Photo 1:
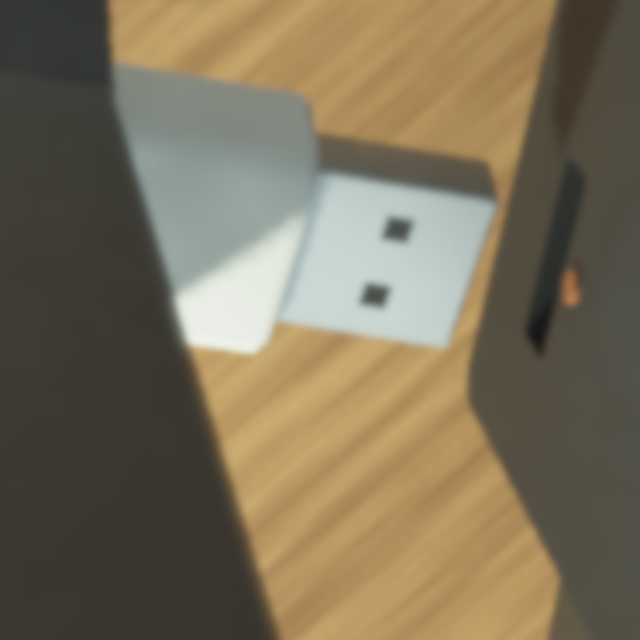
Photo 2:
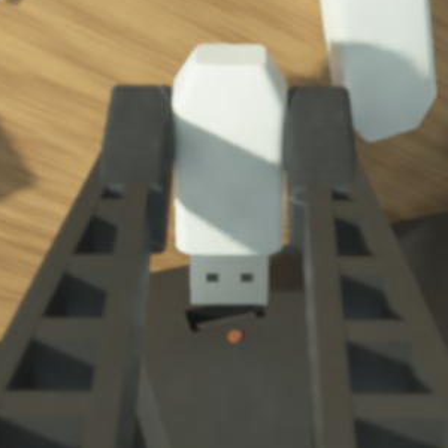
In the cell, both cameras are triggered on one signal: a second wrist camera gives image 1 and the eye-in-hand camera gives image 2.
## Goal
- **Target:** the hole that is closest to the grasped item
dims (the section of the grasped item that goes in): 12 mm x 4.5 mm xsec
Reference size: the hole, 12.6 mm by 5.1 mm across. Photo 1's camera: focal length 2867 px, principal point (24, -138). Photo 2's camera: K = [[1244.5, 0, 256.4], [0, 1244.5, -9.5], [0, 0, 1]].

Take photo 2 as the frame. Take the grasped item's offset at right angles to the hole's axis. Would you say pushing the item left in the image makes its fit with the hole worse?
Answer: No
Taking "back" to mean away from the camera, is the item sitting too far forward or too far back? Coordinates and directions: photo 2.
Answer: too far forward
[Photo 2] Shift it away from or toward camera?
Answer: Away
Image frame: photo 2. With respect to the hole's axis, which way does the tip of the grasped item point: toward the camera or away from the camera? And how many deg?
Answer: 0°
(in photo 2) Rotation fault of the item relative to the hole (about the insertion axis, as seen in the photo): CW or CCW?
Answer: CW
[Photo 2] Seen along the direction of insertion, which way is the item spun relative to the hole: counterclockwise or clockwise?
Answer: It's spun clockwise.
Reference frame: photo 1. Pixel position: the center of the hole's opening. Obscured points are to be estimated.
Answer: (554, 256)
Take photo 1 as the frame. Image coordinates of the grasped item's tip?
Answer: (469, 255)
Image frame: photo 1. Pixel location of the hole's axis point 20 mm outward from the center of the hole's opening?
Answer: (254, 206)
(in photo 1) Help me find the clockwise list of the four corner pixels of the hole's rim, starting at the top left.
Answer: (567, 152), (587, 178), (541, 362), (523, 332)
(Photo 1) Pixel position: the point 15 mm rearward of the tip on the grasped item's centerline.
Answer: (239, 217)
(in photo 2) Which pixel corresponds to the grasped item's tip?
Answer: (229, 294)
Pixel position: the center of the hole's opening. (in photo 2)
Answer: (225, 313)
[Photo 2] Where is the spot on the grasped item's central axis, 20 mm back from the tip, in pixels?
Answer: (230, 194)
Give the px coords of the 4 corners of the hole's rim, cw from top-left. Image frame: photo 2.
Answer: (183, 310), (258, 294), (267, 316), (191, 332)
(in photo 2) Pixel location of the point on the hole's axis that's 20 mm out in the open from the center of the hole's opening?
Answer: (225, 217)
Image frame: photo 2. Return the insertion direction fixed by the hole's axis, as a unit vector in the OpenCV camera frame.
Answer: [-0.01, 0.87, 0.50]
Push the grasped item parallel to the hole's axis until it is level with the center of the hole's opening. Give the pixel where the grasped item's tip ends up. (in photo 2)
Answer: (229, 324)
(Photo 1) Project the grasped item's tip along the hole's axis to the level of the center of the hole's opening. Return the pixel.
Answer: (564, 271)
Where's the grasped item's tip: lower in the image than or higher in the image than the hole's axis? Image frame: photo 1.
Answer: lower
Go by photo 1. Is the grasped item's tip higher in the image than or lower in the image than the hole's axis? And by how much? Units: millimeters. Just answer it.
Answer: 1 mm lower
